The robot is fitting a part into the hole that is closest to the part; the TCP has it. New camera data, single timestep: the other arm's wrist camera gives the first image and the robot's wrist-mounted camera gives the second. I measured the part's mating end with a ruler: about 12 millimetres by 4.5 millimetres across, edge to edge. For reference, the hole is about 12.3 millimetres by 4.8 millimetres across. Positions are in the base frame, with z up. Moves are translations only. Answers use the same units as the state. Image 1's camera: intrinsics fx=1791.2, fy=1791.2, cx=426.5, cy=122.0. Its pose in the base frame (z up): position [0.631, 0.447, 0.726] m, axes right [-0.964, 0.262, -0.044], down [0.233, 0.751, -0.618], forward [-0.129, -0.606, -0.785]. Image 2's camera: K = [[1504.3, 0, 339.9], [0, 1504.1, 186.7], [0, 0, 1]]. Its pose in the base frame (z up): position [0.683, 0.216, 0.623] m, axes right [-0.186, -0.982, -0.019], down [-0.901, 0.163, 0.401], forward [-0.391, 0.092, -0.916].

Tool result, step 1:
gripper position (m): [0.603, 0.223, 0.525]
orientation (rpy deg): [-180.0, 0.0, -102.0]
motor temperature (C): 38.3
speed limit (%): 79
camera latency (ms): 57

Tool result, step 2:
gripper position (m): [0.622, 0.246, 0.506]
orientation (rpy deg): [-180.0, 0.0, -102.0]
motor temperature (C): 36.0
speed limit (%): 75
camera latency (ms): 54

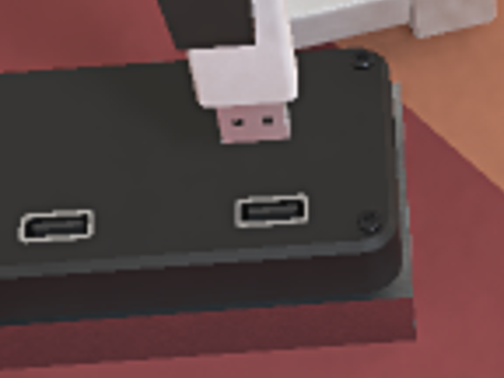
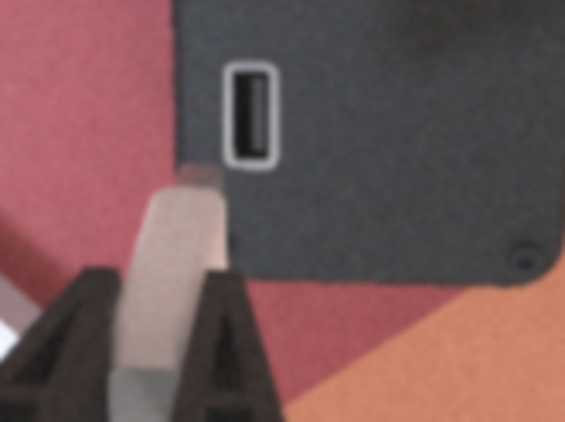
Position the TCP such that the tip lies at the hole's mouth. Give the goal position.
[0.622, 0.243, 0.477]
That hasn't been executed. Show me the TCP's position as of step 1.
[0.603, 0.223, 0.525]
